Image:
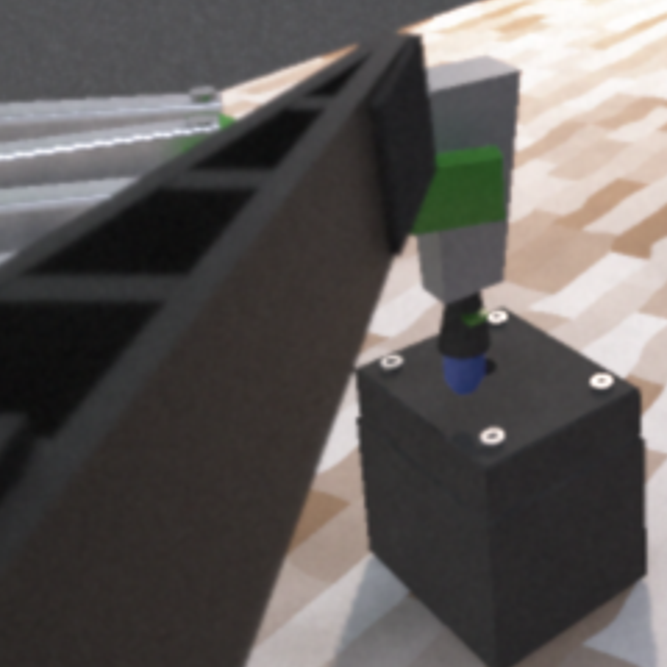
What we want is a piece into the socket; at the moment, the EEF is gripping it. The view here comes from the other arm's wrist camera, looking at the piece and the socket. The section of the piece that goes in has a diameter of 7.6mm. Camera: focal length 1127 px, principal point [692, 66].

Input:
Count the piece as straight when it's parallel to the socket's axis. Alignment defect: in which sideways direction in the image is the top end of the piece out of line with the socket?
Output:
Right
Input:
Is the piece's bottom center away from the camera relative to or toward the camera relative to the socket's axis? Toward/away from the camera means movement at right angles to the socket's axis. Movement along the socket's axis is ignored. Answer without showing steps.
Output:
Toward
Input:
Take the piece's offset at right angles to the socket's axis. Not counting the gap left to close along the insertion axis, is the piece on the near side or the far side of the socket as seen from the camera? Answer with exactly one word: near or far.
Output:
near
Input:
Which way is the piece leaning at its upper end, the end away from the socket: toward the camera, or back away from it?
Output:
Toward the camera
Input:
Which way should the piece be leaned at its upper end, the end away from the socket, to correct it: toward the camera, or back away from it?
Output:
Back away from it
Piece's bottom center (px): [464, 386]
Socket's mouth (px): [477, 367]
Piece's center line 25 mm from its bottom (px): [463, 270]
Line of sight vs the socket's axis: 58.9 degrees
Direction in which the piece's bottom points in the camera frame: [-0.05, 0.94, 0.32]
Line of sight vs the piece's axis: 55.3 degrees
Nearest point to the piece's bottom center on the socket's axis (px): [476, 346]
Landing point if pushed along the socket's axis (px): [466, 409]
